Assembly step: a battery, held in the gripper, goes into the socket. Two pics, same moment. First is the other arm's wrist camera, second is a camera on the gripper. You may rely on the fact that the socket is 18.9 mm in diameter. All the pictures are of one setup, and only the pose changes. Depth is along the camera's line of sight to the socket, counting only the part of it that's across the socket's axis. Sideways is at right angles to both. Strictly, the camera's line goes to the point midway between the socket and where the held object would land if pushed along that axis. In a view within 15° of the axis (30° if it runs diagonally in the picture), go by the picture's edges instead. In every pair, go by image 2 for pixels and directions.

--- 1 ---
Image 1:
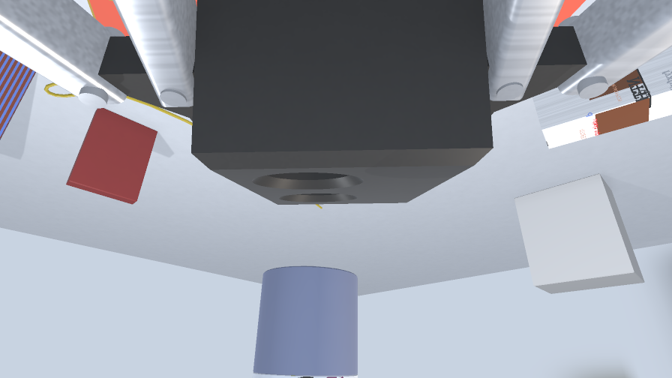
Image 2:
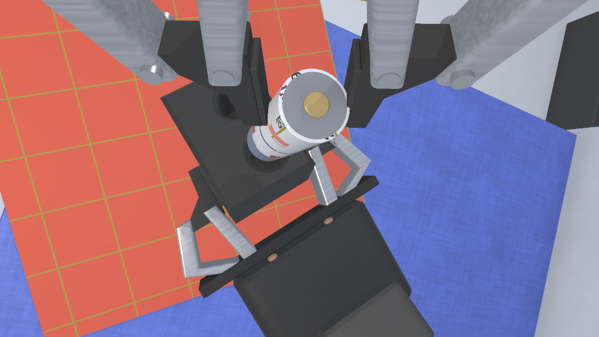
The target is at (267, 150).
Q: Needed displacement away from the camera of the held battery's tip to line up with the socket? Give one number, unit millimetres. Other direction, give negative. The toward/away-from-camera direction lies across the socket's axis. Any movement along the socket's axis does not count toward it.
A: 2
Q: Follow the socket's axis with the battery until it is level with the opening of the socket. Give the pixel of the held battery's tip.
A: (268, 153)
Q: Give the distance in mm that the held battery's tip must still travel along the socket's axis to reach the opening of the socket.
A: 19 mm

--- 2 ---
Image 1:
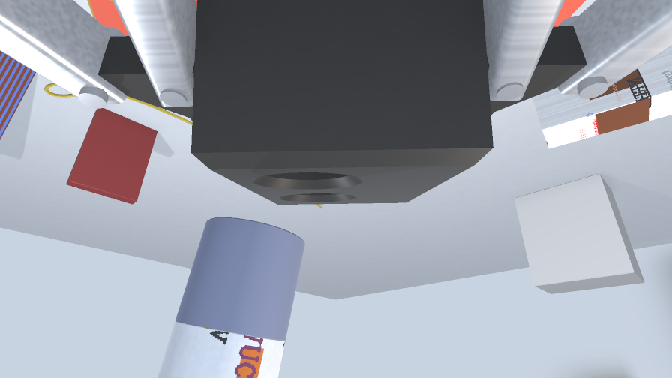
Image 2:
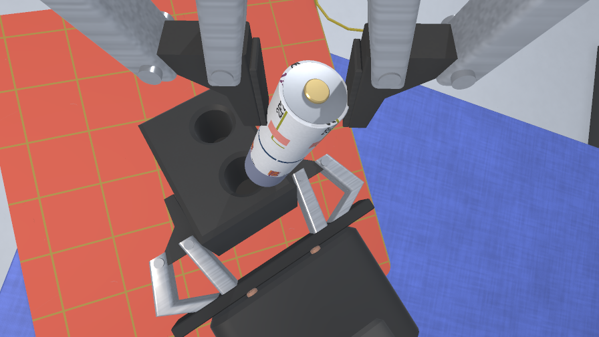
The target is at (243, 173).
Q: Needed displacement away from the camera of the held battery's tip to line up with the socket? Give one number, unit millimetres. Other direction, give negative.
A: 5
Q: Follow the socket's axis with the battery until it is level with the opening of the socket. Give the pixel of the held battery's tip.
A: (268, 175)
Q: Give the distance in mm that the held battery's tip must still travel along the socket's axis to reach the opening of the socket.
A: 10 mm

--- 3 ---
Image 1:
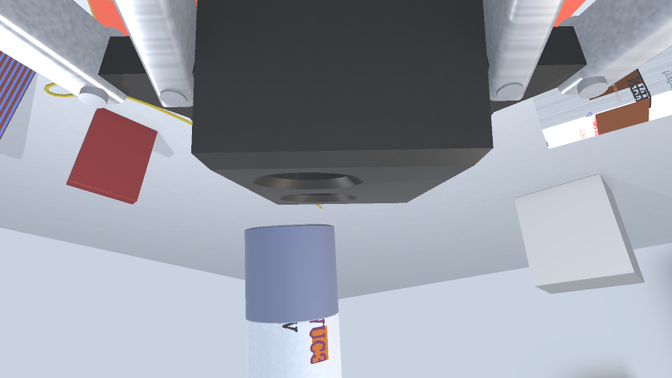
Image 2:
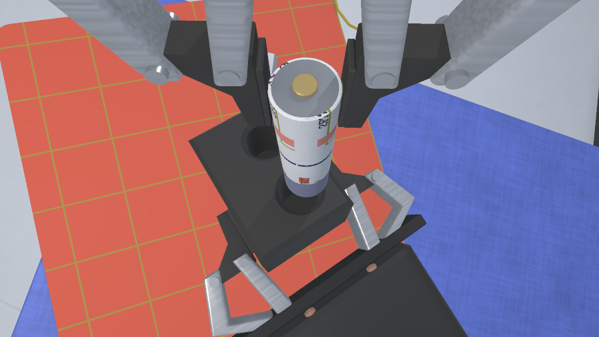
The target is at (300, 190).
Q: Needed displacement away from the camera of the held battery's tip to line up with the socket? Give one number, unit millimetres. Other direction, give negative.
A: -3
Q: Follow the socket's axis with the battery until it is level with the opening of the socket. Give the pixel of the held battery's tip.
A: (306, 184)
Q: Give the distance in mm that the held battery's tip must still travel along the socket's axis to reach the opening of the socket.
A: 9 mm

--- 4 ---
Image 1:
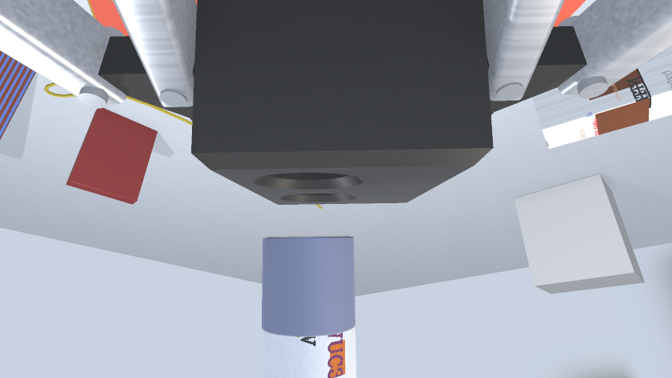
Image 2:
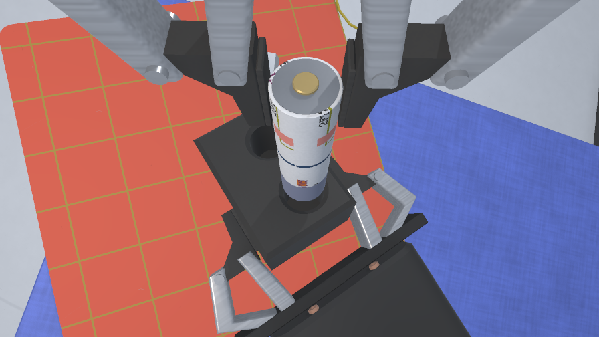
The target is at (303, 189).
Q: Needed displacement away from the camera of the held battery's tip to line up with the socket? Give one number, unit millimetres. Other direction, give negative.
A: 0
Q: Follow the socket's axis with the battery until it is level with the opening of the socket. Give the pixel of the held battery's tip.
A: (303, 189)
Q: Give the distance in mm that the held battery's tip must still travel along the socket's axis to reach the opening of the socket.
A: 11 mm

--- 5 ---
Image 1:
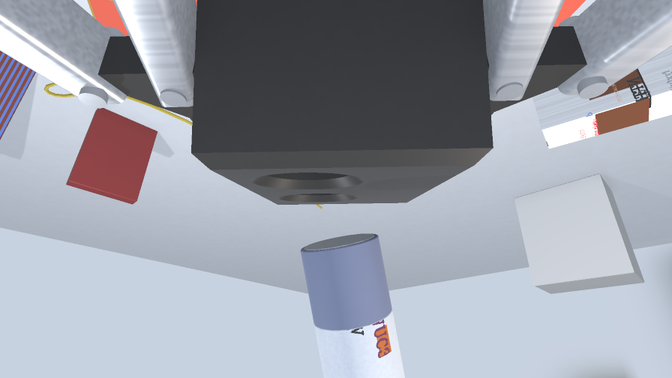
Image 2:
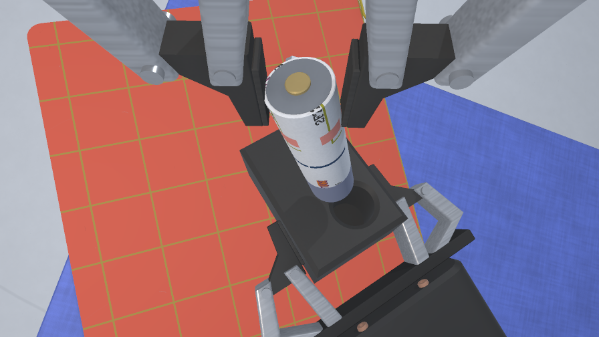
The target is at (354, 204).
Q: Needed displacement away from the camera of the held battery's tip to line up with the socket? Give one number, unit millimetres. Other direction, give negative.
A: -2
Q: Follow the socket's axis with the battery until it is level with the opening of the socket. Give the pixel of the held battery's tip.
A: (329, 191)
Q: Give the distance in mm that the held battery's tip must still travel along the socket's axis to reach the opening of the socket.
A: 12 mm

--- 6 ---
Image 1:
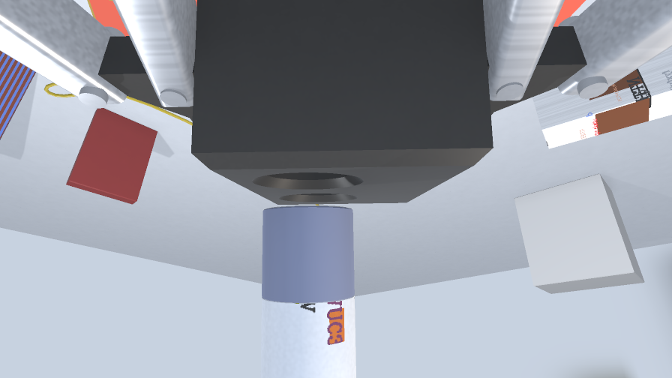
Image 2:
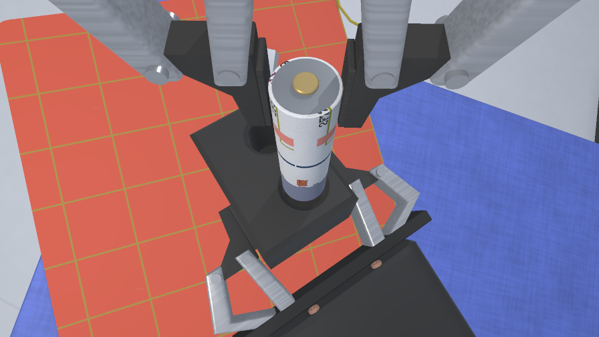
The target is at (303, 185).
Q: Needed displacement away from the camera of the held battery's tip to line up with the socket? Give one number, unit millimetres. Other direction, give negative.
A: 0
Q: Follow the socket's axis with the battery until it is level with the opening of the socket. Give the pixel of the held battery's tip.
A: (303, 185)
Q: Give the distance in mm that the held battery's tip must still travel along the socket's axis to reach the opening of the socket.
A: 6 mm
